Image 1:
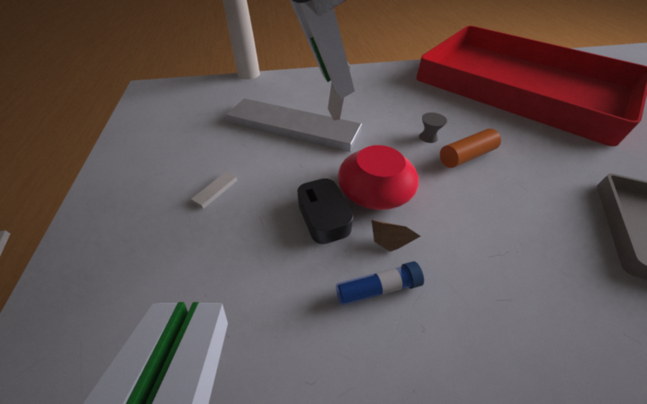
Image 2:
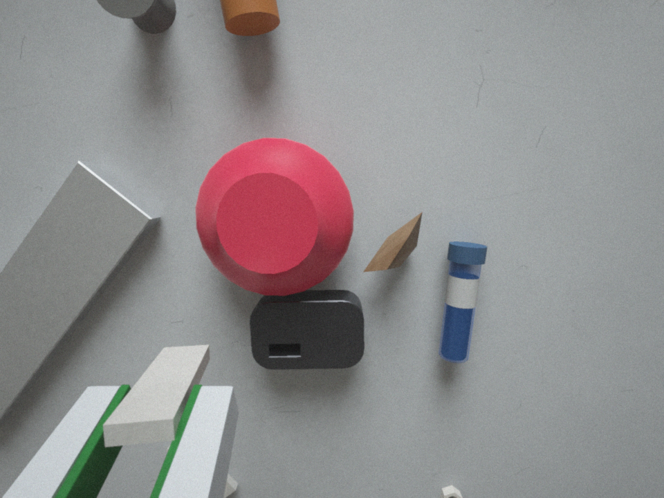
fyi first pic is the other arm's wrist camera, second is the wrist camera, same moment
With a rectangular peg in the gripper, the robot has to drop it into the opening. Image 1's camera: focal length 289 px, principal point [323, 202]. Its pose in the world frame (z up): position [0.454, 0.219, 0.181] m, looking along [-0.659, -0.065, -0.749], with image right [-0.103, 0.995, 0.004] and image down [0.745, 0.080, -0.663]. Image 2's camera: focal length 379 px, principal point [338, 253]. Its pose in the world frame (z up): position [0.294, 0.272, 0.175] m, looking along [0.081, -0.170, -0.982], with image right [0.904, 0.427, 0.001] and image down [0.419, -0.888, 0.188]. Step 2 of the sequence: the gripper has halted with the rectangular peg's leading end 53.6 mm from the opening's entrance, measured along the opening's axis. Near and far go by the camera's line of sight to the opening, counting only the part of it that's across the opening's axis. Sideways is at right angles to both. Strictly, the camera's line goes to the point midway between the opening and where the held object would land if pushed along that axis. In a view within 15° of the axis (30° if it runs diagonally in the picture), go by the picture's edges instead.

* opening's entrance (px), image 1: [311, 195]
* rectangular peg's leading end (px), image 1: [333, 114]
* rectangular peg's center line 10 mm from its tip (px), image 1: [335, 102]
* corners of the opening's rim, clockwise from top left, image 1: [305, 189], [312, 188], [317, 200], [310, 202]
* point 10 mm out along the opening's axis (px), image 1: [311, 185]
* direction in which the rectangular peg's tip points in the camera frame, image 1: [-0.11, 0.56, 0.82]
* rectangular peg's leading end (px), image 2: [187, 353]
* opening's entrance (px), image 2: [284, 350]
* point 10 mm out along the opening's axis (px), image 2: [281, 361]
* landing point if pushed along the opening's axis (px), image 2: [235, 298]
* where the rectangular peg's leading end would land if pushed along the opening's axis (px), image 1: [331, 171]
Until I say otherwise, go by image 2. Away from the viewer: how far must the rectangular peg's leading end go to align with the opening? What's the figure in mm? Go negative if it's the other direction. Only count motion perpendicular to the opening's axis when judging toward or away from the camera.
11.4
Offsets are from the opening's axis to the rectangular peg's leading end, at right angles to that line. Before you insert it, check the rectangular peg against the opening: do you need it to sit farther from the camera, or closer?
Farther
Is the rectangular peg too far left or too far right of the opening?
left
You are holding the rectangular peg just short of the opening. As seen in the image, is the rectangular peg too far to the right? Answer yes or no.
No
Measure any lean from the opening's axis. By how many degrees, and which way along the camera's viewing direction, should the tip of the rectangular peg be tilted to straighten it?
7° toward the camera
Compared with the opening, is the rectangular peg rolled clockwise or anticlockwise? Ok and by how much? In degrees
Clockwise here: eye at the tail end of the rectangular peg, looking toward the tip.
clockwise, 1°
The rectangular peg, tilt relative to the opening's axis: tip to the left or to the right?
left
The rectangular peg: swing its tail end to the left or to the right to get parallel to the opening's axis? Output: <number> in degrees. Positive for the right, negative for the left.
-6
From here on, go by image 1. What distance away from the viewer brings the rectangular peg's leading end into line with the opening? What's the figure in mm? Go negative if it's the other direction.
-27.4
